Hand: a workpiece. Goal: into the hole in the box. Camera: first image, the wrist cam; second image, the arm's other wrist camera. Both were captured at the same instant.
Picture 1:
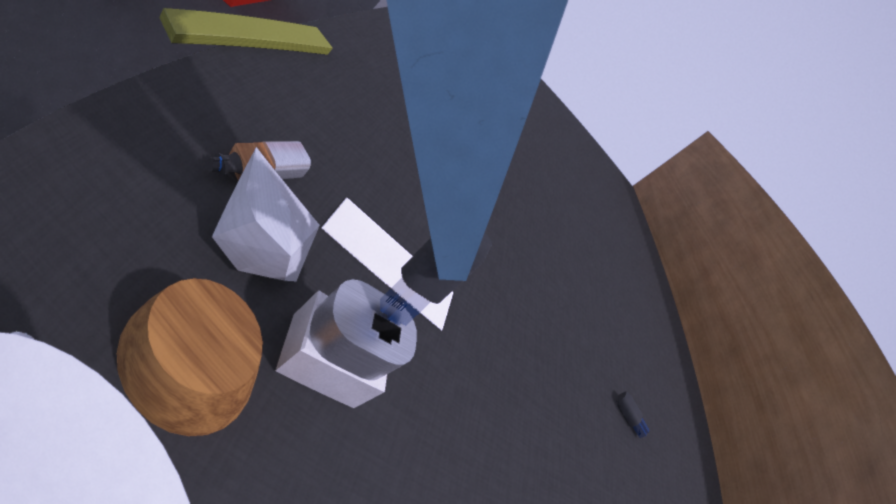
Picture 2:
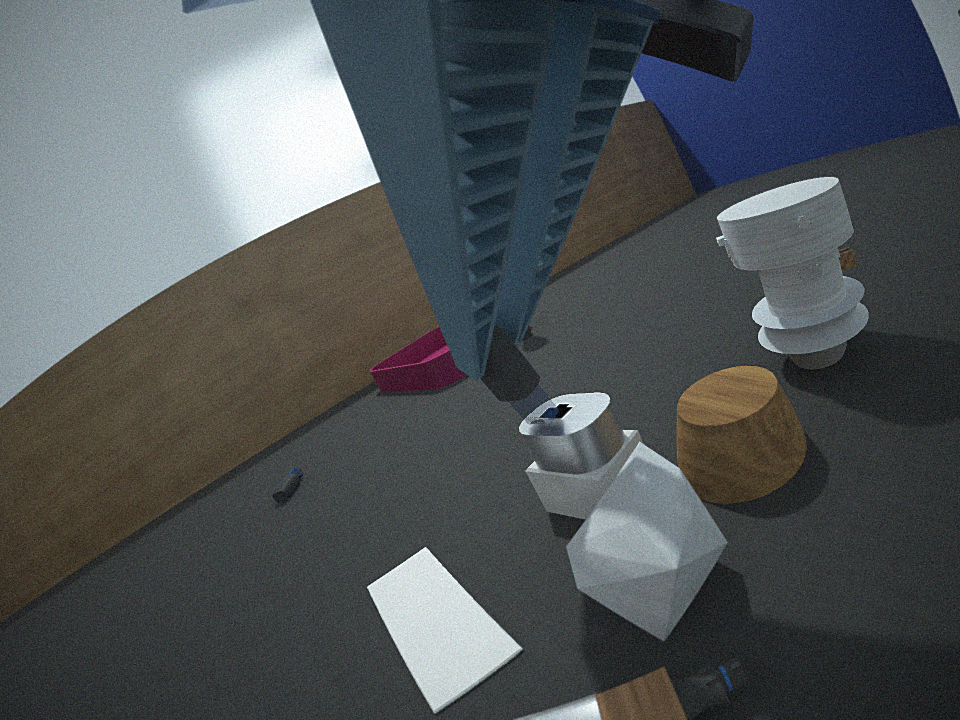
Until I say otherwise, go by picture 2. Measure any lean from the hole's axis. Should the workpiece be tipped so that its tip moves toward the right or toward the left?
Its tip should move toward the left.

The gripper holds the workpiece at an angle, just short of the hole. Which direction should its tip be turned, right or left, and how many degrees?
Left, 11.9 degrees

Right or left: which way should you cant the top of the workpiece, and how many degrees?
Right, 11.9 degrees

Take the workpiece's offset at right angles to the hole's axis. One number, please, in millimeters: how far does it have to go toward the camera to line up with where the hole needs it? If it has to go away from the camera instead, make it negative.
-4 mm

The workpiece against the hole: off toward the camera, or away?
toward the camera

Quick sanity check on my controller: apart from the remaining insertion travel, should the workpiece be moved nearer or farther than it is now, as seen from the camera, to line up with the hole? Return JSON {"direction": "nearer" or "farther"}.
{"direction": "farther"}

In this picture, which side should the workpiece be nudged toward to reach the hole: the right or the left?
It should be nudged toward the right.

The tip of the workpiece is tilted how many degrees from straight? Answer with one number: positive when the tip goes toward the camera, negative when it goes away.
-8.6°

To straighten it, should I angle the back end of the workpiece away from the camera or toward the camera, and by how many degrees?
Away from the camera, 8.6 degrees

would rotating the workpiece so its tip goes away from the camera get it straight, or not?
no
